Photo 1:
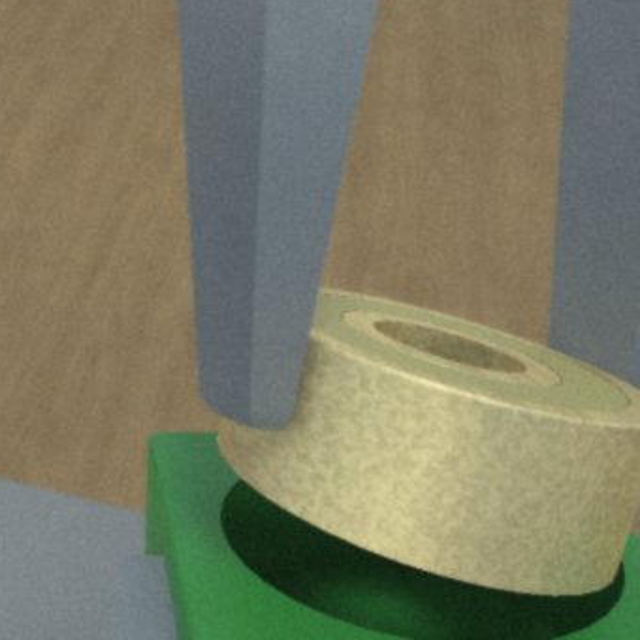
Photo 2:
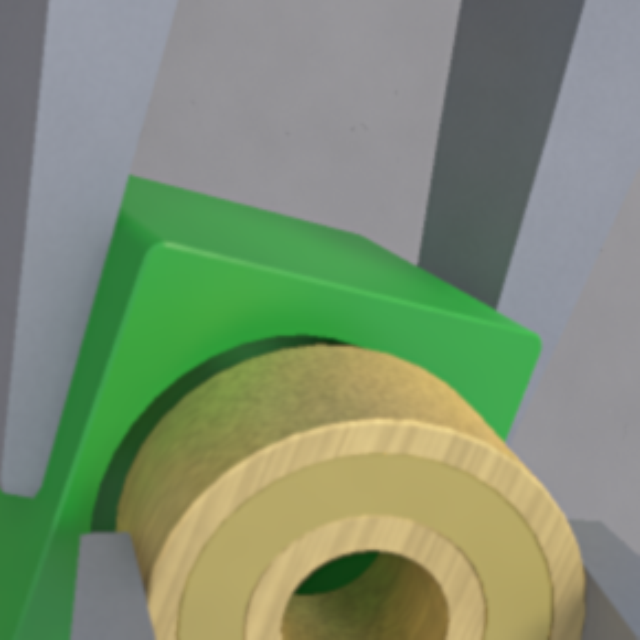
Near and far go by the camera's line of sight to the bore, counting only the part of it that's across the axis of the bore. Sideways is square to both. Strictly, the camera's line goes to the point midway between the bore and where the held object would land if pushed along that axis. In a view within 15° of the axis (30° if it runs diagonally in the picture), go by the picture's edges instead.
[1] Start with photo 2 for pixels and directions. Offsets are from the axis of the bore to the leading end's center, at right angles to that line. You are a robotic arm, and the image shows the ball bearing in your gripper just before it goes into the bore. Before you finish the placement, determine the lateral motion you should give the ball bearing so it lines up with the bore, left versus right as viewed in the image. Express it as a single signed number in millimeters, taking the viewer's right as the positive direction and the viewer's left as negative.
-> -2 mm
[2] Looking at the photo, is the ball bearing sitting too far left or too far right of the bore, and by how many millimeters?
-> Too far right, 2 mm
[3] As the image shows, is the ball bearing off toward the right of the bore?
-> Yes
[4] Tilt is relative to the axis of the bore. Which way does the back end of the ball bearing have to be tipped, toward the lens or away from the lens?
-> Away from the lens
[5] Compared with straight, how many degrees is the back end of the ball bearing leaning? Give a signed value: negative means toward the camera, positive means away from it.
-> -9°
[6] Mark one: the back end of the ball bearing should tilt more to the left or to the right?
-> right
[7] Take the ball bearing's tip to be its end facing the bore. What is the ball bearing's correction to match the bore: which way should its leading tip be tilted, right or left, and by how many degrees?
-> Left, 10 degrees
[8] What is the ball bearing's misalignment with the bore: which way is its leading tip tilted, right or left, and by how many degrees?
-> Right, 10 degrees
